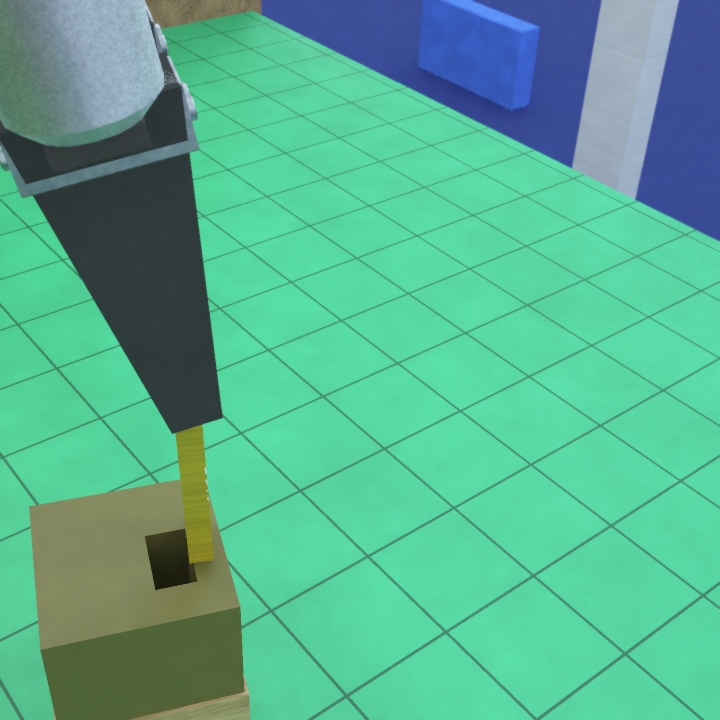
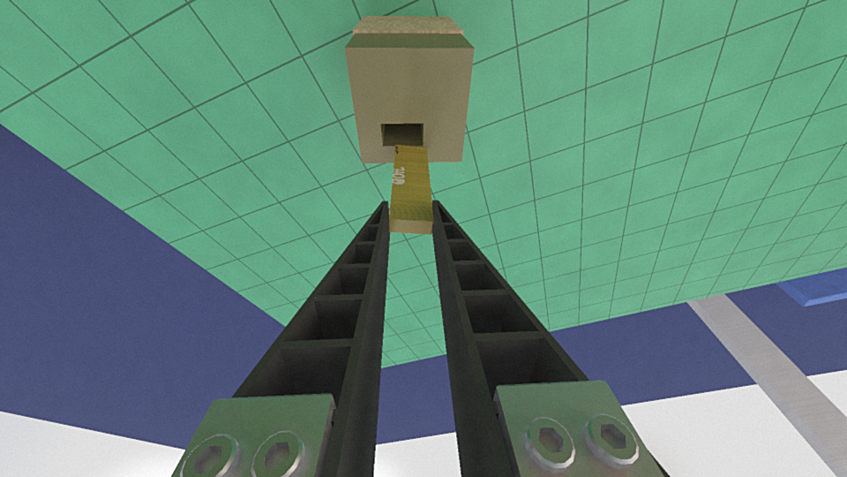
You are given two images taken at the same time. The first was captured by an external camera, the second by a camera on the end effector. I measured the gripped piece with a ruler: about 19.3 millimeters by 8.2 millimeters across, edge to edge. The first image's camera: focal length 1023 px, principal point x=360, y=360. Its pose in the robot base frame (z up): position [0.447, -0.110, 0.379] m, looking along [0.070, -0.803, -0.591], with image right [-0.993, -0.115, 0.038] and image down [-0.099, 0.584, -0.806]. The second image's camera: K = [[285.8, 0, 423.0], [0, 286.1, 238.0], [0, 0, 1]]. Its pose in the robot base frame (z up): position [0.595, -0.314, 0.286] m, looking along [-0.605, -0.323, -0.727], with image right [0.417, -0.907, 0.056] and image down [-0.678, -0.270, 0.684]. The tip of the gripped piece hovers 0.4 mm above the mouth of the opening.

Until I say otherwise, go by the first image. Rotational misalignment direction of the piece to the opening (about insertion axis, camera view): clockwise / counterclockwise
clockwise

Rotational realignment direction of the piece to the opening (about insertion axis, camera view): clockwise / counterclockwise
counterclockwise

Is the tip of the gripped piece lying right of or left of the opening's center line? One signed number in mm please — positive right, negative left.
10.2

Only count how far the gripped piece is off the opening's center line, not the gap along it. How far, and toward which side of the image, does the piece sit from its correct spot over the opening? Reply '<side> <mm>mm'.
right 10.2mm

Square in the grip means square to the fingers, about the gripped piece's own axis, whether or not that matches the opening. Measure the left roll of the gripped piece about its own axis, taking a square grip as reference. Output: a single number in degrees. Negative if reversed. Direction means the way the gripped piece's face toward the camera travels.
6.1

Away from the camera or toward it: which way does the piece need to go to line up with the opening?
toward

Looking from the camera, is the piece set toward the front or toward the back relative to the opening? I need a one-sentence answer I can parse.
It is set toward the back.

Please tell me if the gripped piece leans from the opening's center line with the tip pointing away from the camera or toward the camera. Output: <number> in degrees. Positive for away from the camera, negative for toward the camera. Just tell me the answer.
1.4

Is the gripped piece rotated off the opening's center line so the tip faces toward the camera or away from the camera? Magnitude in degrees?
Away, 1.4°

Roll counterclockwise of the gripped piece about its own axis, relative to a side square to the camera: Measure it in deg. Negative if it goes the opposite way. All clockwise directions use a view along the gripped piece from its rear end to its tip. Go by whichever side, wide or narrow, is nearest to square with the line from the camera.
0.2
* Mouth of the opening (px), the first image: x=170, y=558
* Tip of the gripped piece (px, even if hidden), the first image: x=199, y=541
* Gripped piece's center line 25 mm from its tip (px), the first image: x=194, y=489
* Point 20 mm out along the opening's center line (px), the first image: x=166, y=516
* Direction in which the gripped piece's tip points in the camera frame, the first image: [-0.03, 0.79, 0.61]
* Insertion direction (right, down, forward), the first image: [-0.04, 0.81, 0.59]
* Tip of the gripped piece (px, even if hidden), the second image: x=410, y=152
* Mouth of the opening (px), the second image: x=402, y=135
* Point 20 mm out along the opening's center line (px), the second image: x=402, y=150
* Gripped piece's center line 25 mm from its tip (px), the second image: x=410, y=172
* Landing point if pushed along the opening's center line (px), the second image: x=410, y=151
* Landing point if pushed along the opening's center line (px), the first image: x=199, y=542
